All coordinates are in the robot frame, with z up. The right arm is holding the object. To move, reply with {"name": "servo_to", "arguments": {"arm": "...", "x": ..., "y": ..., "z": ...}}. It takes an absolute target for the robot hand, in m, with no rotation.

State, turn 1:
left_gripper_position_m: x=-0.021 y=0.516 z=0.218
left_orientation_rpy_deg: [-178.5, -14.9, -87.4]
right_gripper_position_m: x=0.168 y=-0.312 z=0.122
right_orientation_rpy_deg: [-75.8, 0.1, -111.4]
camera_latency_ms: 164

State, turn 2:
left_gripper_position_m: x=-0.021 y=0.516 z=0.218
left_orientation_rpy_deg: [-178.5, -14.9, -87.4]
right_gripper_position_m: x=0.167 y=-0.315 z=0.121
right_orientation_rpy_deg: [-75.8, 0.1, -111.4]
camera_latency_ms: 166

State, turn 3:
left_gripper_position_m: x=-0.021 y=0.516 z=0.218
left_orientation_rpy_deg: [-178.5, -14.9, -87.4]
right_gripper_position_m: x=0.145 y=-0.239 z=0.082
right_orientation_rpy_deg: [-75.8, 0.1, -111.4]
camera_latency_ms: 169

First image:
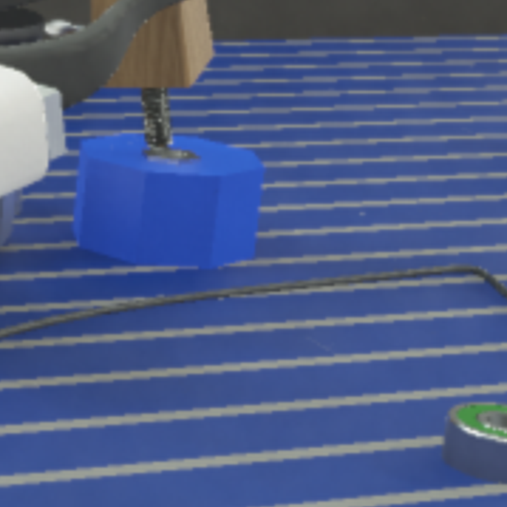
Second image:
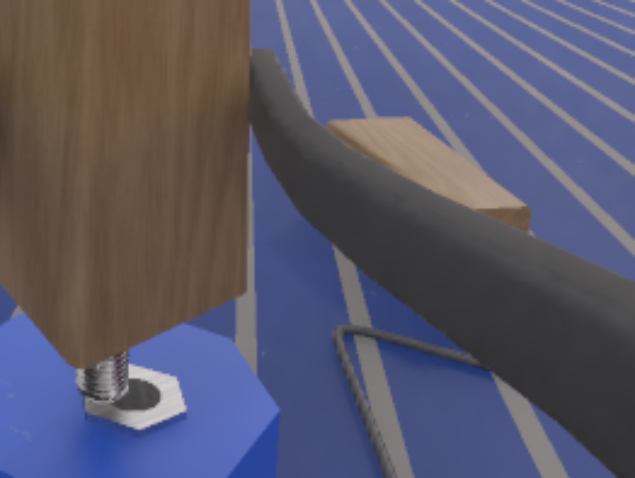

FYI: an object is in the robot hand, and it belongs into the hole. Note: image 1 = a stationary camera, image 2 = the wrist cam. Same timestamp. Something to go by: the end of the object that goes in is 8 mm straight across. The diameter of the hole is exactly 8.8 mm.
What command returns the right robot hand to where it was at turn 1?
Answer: {"name": "servo_to", "arguments": {"arm": "right", "x": 0.168, "y": -0.312, "z": 0.122}}
